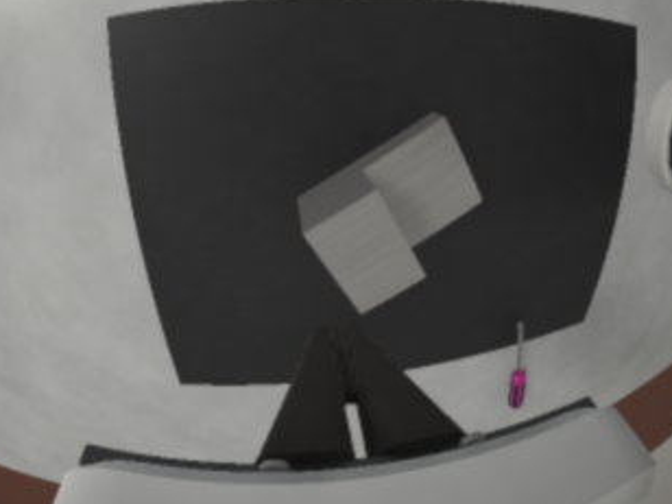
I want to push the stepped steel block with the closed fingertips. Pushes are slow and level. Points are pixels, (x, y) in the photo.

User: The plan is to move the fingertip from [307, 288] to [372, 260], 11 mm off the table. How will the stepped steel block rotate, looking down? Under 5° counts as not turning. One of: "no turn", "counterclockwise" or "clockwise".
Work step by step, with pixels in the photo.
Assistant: In the photo, it goes mostly right.
The center of mass is at [380, 217]. Projected to the push's height, it's at [378, 213].
The push's line passes below the center of mass.
Pushing right, below the center of mass, turns it counterclockwise.
Answer: counterclockwise
